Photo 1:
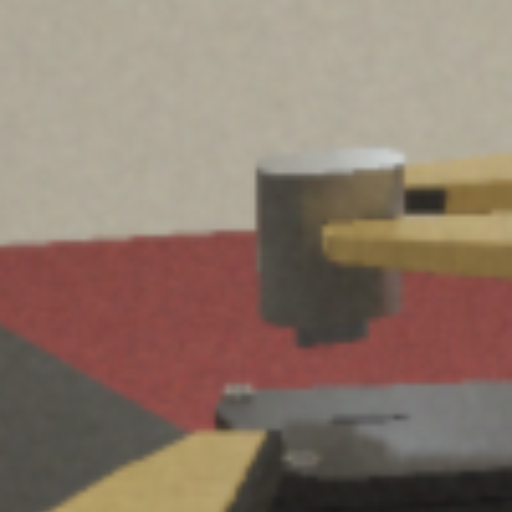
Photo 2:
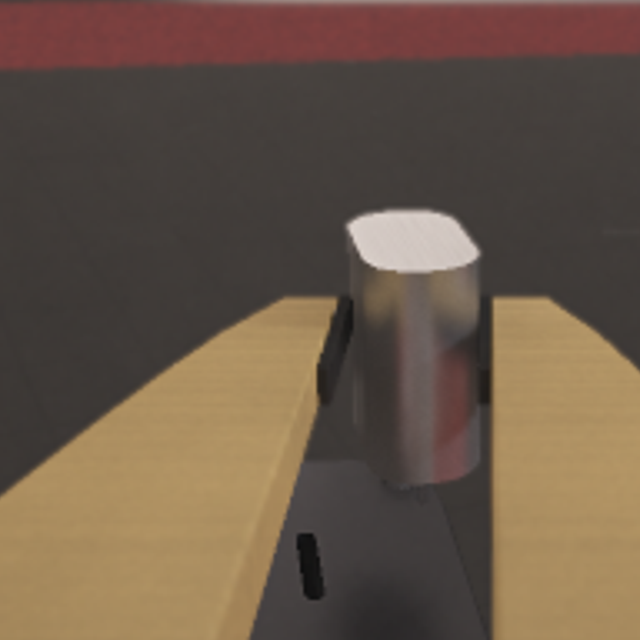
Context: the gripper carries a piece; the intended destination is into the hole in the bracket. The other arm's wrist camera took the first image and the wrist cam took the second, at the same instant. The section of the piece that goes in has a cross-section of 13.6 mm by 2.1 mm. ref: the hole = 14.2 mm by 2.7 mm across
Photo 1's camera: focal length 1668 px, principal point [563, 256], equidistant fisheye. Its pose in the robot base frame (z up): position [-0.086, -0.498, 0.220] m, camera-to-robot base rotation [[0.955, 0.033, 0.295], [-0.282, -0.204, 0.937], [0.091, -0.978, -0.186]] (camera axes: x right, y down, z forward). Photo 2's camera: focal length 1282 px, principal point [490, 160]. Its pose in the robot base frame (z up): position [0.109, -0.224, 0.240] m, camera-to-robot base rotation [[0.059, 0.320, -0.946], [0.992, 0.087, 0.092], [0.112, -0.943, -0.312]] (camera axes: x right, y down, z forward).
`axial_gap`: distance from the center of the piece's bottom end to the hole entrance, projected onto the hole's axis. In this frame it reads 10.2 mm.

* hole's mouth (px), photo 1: [369, 419]
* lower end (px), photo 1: [331, 342]
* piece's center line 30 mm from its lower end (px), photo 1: [330, 179]
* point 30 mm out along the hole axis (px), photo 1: [381, 248]
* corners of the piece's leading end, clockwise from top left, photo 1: [296, 345], [363, 336], [367, 340], [299, 348]
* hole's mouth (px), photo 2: [310, 565]
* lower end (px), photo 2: [414, 480]
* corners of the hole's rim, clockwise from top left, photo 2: [295, 533], [315, 532], [326, 599], [304, 600]
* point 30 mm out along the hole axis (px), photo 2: [326, 357]
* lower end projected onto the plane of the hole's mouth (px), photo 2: [407, 546]
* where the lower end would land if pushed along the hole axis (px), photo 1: [328, 397]

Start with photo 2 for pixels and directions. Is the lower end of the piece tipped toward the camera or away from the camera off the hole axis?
toward

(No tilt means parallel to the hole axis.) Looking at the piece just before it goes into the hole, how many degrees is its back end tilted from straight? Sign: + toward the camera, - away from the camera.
-5°

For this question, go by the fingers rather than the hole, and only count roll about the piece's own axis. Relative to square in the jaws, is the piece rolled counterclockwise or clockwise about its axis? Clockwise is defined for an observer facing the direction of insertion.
counterclockwise

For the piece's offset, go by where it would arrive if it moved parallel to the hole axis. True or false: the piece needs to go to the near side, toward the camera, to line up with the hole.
True

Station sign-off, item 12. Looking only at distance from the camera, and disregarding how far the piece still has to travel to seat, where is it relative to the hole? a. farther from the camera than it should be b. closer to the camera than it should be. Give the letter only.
a

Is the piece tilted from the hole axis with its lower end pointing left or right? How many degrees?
right, 6 deg

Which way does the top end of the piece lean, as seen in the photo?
Left

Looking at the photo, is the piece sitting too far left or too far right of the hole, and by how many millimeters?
Too far right, 12.6 mm

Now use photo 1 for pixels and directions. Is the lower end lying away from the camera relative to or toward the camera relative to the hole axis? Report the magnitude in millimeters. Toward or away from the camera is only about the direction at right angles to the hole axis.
away, 11.5 mm

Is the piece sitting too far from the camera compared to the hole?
Yes
